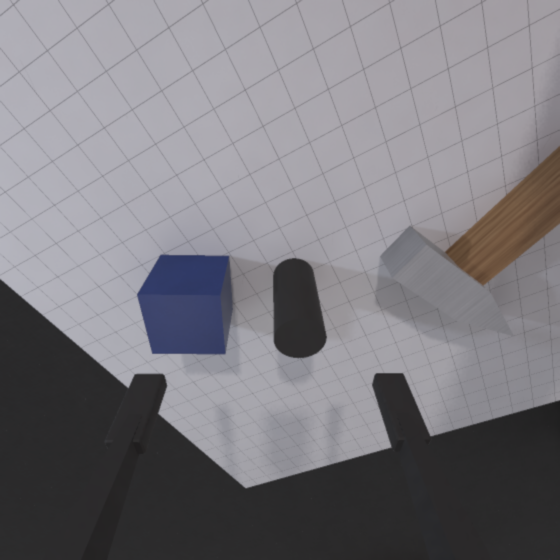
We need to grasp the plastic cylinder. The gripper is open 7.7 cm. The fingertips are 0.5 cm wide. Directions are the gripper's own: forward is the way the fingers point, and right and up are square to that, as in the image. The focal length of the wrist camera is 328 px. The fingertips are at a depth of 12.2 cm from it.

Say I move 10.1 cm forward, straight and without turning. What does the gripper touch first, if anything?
The cube

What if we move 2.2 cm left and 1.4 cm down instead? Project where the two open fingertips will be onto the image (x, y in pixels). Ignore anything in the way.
(116, 403) and (312, 402)

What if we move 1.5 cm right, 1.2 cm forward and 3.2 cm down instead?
(218, 406) and (386, 406)
